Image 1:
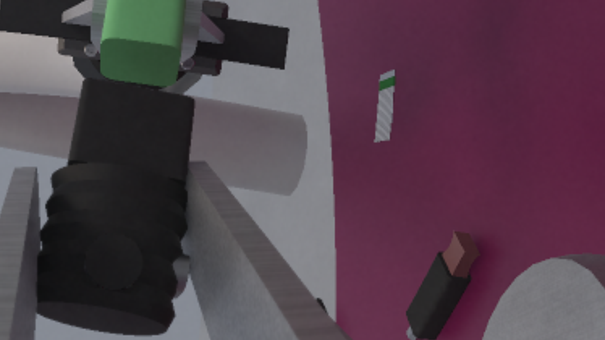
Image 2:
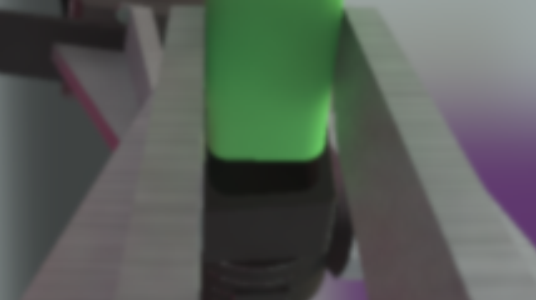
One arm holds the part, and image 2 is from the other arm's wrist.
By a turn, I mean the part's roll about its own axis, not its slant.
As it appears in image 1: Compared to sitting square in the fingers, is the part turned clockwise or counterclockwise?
clockwise
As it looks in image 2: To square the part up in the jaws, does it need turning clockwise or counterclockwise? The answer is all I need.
clockwise
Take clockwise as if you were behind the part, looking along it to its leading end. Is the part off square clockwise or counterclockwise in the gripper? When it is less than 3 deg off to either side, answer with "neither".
clockwise
